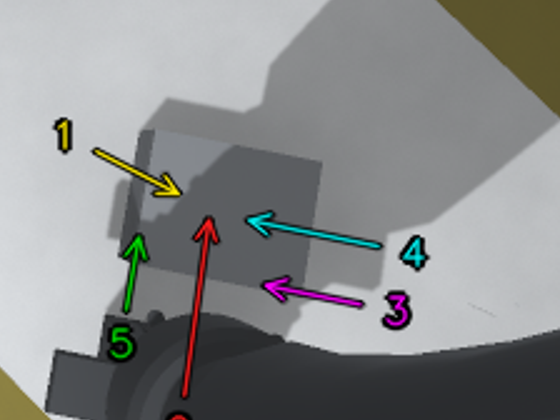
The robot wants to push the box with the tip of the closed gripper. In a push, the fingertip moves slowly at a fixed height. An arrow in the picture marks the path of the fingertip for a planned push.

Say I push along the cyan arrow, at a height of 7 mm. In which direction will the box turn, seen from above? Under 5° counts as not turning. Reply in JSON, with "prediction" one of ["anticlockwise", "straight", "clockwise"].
{"prediction": "straight"}
